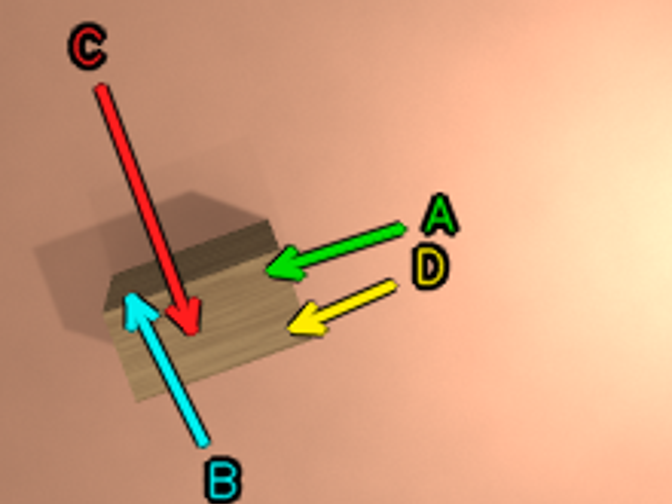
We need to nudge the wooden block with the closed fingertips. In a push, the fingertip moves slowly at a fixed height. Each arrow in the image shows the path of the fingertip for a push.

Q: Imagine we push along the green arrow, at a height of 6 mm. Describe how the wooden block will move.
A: It slides along with almost no turn.
